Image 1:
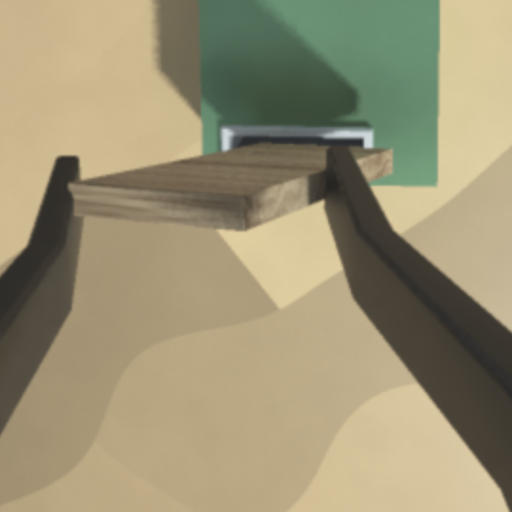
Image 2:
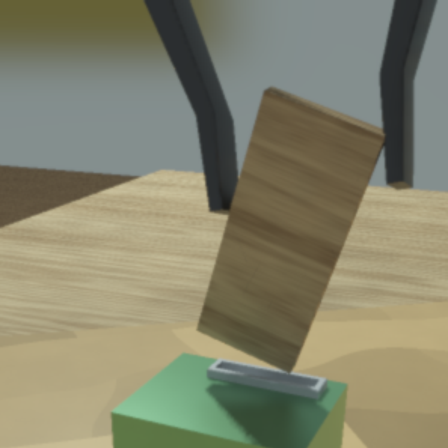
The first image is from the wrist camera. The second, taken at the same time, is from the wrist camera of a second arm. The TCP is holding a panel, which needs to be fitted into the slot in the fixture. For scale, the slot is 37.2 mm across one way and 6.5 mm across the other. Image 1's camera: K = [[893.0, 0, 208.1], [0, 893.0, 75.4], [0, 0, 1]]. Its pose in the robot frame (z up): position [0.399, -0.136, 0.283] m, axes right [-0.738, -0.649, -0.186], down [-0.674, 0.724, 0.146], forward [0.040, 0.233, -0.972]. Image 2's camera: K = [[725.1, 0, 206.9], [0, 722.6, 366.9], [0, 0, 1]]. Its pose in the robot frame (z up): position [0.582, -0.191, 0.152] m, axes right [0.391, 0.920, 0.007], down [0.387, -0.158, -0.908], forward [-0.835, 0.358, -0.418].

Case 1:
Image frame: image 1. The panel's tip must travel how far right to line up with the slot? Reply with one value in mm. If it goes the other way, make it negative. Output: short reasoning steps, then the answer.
Leading end at (324, 157), slot at (295, 148)
Gap along the axis ≈ 8.0 mm
Pushed straight in, it lands at (326, 150)
Its miss has a component of 31.0 px right
Scale that way ≈ 3.67 px/mm
Offset = 31.0 / 3.67 = 8.4 mm
Final answer: -8.4
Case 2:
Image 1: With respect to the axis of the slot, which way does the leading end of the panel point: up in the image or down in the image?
down
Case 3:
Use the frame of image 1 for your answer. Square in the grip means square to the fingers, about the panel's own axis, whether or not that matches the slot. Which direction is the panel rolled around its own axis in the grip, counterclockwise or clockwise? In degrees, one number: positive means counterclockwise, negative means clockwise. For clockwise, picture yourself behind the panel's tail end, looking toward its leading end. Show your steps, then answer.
Across its leading end, its midline runs from (324, 145) to (324, 168)
Square in the fingers, that would run from (324, 145) to (325, 168)
So it's rolled about 2° clockwise
Final answer: -2
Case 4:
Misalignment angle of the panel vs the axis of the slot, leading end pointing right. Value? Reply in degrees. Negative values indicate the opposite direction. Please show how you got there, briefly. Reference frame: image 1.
Leading end at (324, 157)
50 mm back along its center line: (241, 180)
If it were straight, that would be at (310, 213)
The difference has a component of 71.4 px left
At about 4.7 px/mm, that's 71.4 / 4.7 = 15.2 mm
Its tail end leans asin(15.2 / 50) = 18° that way, so its leading end points right
Final answer: 18
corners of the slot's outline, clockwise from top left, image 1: (228, 135), (364, 137), (364, 161), (228, 158)
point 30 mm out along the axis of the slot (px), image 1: (284, 176)
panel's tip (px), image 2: (245, 348)
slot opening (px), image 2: (266, 373)
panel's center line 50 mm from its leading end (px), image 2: (287, 224)
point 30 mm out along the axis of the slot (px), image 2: (270, 293)
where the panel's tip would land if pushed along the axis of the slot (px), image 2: (244, 368)
